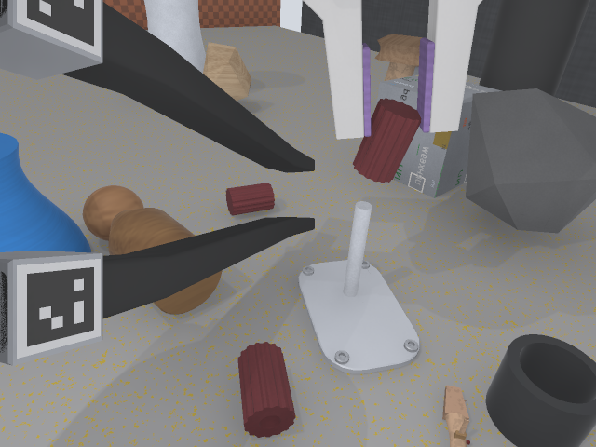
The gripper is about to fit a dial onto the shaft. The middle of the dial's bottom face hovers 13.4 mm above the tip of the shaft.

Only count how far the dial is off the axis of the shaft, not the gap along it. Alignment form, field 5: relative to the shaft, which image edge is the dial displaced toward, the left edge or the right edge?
Right edge
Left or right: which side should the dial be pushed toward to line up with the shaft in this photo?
left
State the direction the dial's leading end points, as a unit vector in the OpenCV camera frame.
[-0.29, 0.76, 0.58]
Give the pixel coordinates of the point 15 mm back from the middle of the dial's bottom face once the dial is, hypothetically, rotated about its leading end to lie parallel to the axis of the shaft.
(380, 126)
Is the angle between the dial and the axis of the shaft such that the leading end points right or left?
Left
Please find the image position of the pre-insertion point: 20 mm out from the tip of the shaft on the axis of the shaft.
(372, 151)
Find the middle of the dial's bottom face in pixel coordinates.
(372, 170)
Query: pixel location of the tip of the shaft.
(363, 205)
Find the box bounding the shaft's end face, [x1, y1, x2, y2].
[355, 201, 371, 209]
